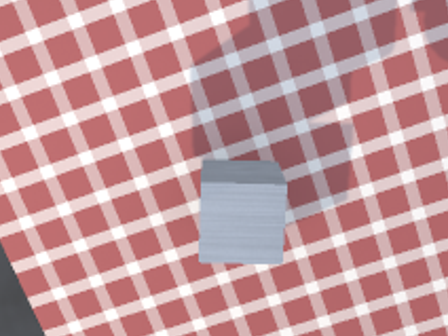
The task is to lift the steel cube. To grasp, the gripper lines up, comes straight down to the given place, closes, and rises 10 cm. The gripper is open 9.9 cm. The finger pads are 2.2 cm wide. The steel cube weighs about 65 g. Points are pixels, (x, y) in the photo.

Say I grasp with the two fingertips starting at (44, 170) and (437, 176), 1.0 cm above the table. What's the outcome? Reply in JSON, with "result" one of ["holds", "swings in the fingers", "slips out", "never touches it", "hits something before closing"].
{"result": "holds"}
